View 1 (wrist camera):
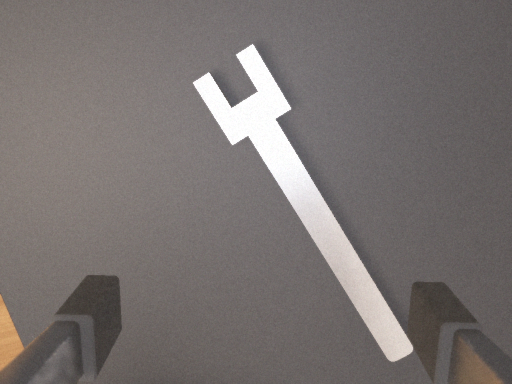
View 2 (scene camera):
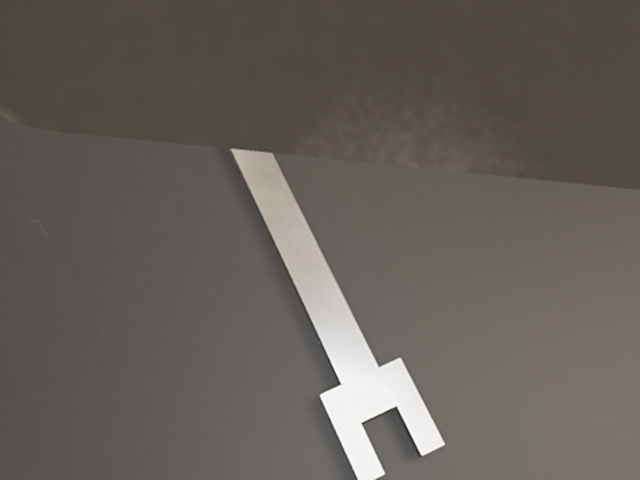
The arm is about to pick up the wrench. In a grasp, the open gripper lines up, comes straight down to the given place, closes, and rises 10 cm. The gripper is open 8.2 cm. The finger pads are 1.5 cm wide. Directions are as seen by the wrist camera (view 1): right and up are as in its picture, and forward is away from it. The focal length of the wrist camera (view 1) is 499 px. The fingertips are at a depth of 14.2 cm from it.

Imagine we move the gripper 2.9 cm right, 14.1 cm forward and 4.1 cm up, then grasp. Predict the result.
It's held firmly, and lifts cleanly.

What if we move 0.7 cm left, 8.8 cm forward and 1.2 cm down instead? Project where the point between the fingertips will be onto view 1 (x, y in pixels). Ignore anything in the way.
(246, 287)

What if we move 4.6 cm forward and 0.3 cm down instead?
(262, 286)

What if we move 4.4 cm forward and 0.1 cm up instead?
(262, 277)
